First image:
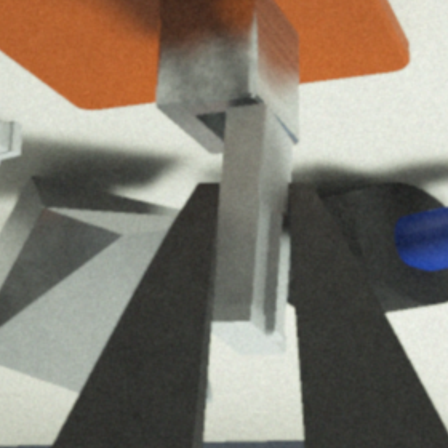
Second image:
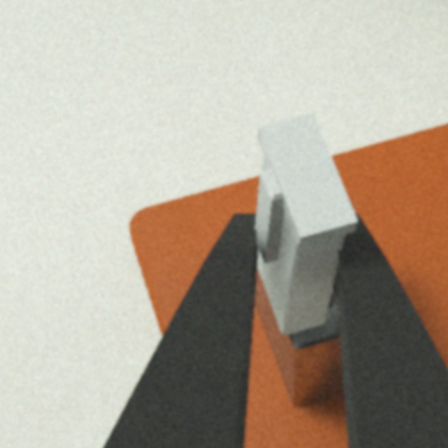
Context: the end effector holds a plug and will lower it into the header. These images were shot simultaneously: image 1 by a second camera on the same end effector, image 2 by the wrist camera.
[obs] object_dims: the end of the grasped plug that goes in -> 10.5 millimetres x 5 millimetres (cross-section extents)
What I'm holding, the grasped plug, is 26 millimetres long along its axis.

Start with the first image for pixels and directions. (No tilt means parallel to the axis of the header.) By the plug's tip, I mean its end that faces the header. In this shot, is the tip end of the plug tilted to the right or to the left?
It's tilted to the right.
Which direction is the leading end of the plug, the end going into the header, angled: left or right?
right
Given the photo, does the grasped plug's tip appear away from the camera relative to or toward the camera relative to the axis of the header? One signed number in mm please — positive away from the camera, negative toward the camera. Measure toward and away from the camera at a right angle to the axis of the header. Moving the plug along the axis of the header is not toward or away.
-3.5
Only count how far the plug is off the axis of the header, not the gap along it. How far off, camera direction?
3.5 mm too close to the camera.
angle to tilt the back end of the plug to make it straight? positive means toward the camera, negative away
-7°
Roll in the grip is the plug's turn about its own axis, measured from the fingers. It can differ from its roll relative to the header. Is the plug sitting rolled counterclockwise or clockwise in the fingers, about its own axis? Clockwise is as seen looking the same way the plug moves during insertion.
counterclockwise
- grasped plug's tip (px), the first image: (261, 124)
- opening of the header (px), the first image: (230, 127)
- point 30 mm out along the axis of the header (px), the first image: (227, 377)
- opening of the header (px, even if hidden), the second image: (321, 265)
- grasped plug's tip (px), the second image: (288, 288)
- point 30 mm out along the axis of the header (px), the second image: (328, 96)
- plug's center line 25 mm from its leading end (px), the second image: (305, 179)
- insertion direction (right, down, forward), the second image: [-0.01, 0.58, 0.81]
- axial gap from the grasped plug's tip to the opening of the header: 0.8 mm
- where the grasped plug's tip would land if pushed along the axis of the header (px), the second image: (288, 292)
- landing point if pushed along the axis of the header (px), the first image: (261, 117)
